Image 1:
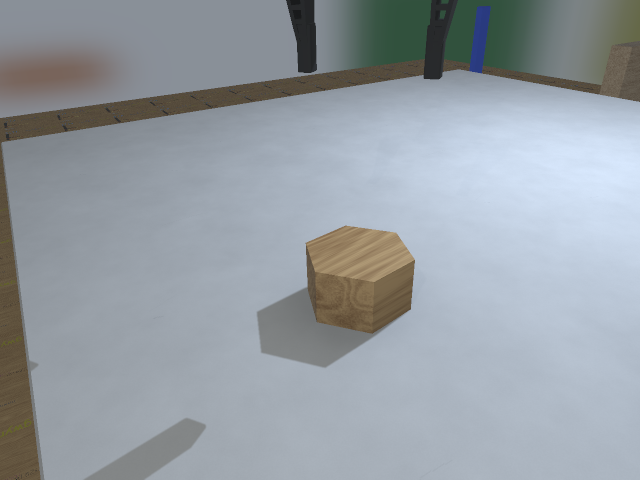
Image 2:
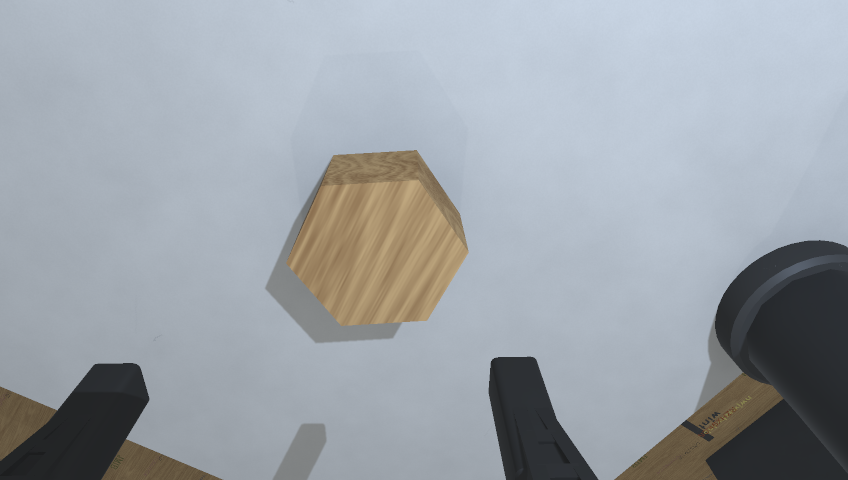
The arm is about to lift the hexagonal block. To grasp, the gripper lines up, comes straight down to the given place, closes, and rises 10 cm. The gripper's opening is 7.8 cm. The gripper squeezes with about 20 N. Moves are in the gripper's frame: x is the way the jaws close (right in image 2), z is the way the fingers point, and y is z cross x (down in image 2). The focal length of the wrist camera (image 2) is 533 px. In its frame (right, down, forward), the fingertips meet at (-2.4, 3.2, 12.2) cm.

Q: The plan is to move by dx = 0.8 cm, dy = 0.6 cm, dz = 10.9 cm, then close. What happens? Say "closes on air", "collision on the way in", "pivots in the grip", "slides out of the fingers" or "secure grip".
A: closes on air

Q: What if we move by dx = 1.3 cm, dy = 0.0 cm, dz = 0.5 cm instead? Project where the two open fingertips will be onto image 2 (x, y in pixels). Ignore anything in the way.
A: (209, 368) and (539, 362)

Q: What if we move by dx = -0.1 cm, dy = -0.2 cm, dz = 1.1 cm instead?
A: (159, 345) and (478, 340)
